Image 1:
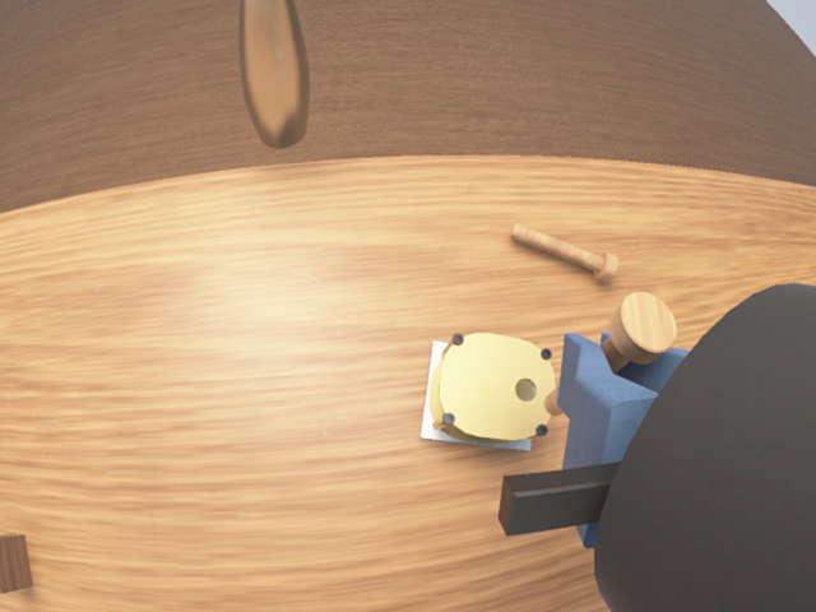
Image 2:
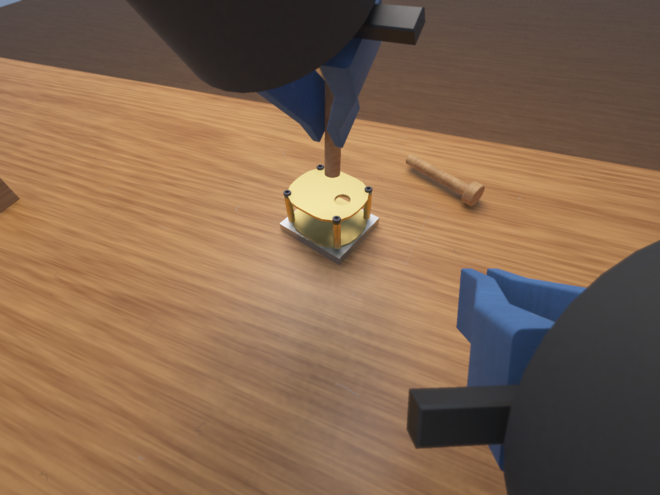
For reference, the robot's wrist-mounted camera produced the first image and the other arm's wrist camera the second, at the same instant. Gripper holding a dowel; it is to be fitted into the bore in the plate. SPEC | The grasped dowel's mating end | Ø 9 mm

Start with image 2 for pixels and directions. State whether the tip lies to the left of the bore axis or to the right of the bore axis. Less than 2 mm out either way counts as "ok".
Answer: left

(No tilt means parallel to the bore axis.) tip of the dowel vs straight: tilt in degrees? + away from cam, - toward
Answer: -9°

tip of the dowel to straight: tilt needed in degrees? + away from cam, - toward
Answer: +9°

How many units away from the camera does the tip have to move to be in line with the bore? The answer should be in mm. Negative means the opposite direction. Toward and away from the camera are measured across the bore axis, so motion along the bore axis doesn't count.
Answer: 9

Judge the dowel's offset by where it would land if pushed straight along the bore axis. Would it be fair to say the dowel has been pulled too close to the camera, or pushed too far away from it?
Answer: pulled

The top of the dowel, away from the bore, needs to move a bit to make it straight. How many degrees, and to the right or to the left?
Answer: 3° to the left
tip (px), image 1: [554, 404]
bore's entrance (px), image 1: [526, 389]
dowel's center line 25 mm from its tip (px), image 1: [583, 380]
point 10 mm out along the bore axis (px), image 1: [535, 385]
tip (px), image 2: [332, 173]
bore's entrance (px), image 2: [342, 199]
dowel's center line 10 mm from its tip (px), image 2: [332, 157]
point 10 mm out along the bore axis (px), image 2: [342, 187]
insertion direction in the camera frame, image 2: [0.04, 0.65, 0.76]
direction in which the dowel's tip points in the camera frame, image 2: [-0.01, 0.76, 0.65]
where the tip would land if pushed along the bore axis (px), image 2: [333, 209]
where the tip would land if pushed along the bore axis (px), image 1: [527, 414]
